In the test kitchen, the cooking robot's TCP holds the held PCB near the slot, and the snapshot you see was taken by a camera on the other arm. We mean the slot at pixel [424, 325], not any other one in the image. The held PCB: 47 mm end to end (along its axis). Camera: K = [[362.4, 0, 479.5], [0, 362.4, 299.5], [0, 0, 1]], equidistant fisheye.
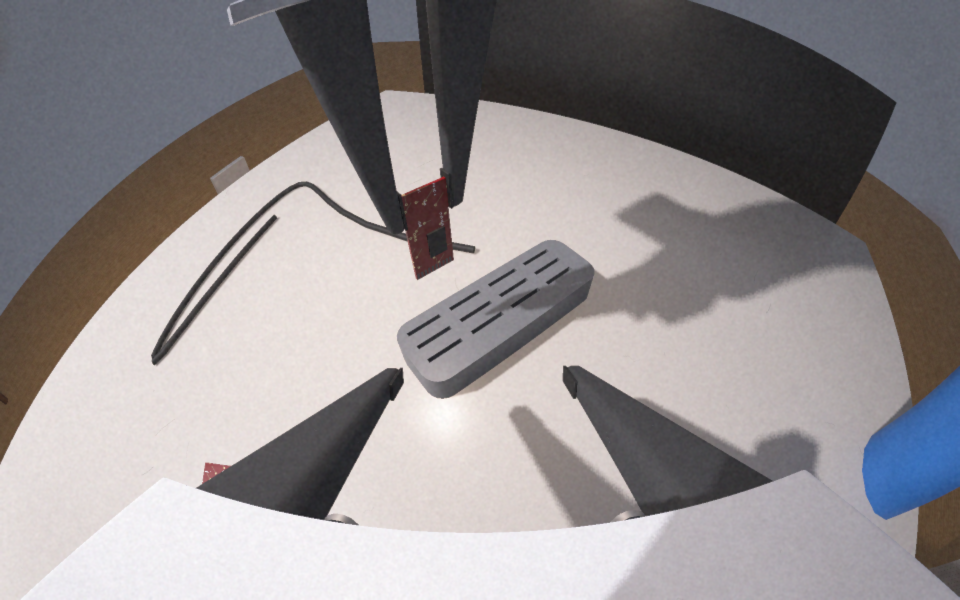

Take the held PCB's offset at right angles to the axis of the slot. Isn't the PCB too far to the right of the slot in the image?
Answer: Yes
